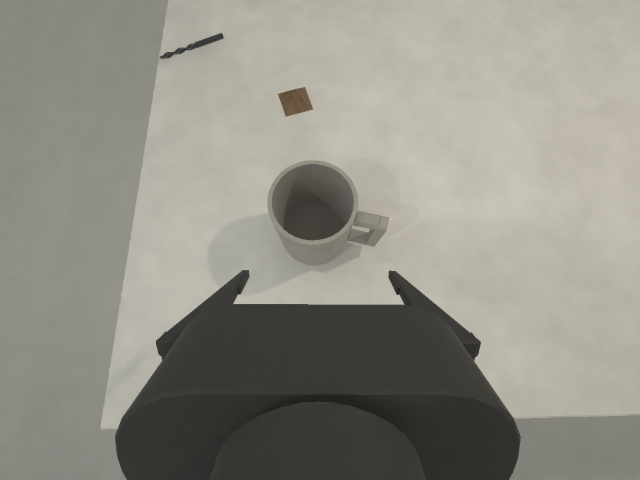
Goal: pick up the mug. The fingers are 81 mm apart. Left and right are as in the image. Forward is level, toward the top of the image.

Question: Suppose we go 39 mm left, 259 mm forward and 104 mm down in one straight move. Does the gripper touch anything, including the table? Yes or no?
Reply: No
